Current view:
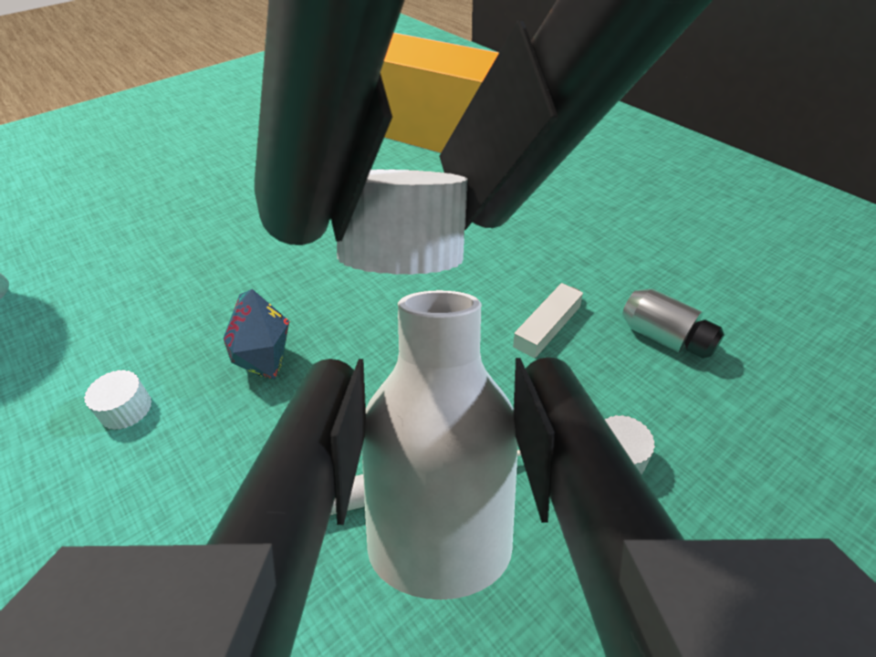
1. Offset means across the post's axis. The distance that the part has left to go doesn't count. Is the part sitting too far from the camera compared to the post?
No
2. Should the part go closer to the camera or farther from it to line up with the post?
Farther
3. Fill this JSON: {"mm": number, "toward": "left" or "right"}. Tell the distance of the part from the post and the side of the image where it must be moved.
{"mm": 7.8, "toward": "right"}
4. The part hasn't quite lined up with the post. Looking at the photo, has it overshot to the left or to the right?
It has overshot to the left.
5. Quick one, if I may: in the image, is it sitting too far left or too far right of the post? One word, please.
left
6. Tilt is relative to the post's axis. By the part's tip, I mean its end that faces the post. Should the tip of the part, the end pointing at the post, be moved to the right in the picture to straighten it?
Yes
